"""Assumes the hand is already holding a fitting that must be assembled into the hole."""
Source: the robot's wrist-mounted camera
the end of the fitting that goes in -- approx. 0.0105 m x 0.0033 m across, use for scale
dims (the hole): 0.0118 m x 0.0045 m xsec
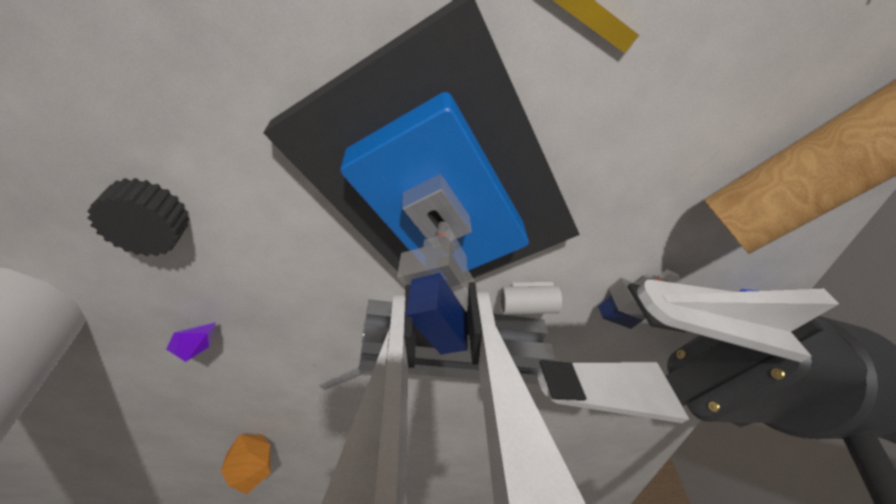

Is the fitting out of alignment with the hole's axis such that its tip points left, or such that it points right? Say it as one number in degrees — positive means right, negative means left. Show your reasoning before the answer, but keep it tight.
Tip at (447, 231)
30 mm back along its center line: (441, 294)
If it were straight, that would be at (451, 290)
The difference has a component of 10.0 px left
At about 3.02 px/mm, that's 10.0 / 3.02 = 3.3 mm
Its back end leans asin(3.3 / 30) = 6° that way, so its tip points right
Final answer: 6

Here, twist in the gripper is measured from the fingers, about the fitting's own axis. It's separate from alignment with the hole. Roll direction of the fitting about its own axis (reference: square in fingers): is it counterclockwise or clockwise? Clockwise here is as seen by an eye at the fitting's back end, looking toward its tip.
Counterclockwise

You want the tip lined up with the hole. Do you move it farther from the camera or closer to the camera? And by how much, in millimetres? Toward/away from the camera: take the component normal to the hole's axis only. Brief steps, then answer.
Tip at (447, 231), hole at (438, 221)
Gap along the axis ≈ 4.5 mm
Pushed straight in, it lands at (446, 223)
Its miss has a component of 3.1 px farther from the camera
Scale that way ≈ 1.99 px/mm
Offset = 3.1 / 1.99 = 1.6 mm
Final answer: Closer, 1.6 mm

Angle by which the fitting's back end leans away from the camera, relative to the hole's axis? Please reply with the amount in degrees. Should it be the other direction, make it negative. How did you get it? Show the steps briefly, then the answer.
If it were straight, the fitting would be seen about 41° from end-on
It's seen about 45° from end-on
Its back end leans 45 - 41 = 4° farther from the camera, so its tip points closer to the camera
Final answer: 4

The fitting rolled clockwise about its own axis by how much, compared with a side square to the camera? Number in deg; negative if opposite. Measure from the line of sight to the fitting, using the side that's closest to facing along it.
-27

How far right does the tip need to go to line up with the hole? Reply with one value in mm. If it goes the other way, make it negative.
-3.2

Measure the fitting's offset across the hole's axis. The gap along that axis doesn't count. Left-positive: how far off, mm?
-3.2 mm
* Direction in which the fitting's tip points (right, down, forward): [0.06, -0.74, 0.68]
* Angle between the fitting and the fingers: 7°
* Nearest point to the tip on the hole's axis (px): (438, 228)
